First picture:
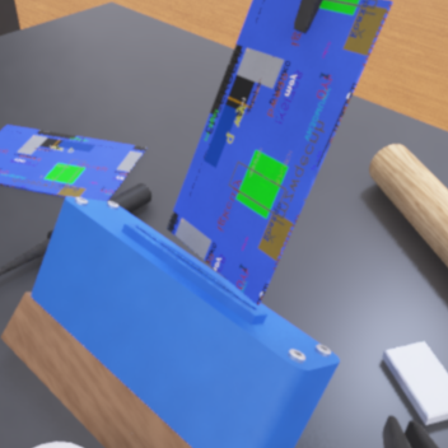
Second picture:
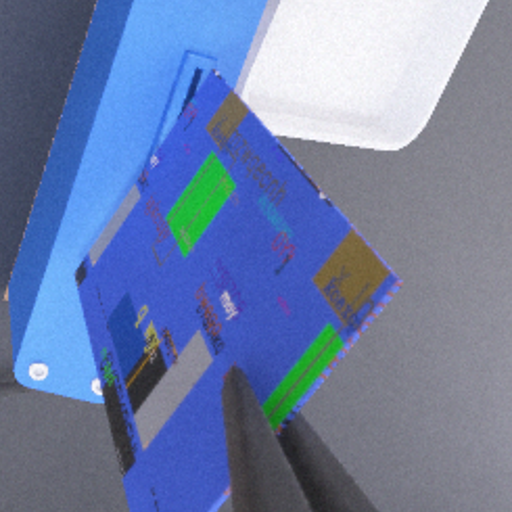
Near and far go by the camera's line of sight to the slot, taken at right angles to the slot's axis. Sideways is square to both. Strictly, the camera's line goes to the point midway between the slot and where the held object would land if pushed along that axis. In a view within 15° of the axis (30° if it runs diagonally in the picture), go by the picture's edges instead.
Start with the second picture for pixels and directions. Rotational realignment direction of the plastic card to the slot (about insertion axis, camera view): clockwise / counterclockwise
counterclockwise
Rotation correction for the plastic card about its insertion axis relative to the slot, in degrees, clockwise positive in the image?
-14
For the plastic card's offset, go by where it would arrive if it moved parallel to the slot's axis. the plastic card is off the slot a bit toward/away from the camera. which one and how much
toward, 5 mm
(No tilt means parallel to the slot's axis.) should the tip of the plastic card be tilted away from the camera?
yes
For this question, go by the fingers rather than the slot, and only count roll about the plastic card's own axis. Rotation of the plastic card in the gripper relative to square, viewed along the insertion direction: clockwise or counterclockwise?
Clockwise
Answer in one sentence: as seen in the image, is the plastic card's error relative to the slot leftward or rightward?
Its error is leftward.
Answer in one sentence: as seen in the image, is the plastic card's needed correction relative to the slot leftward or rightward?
Its needed correction is rightward.
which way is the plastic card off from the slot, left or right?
left
